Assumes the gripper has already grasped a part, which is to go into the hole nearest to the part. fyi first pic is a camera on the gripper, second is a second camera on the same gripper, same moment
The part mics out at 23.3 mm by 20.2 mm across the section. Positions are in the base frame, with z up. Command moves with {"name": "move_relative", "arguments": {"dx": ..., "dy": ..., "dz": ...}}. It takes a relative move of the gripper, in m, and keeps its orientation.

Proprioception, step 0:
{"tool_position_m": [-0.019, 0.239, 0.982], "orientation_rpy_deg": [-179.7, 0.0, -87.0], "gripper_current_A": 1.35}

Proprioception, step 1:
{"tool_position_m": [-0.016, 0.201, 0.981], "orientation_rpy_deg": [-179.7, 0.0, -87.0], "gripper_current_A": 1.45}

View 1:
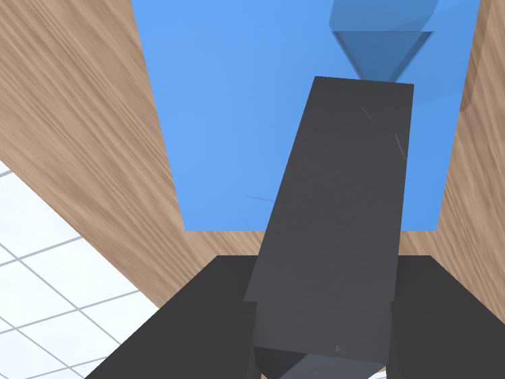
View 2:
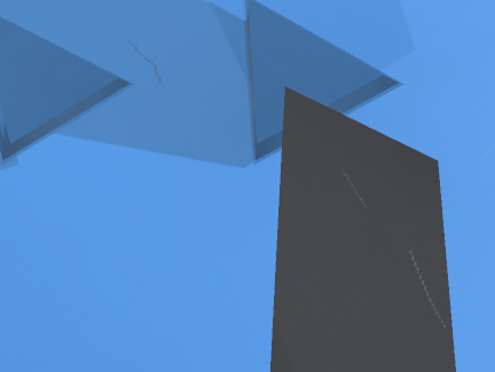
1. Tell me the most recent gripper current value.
1.45 A
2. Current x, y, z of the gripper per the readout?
[-0.016, 0.201, 0.981]
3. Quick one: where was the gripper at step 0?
[-0.019, 0.239, 0.982]
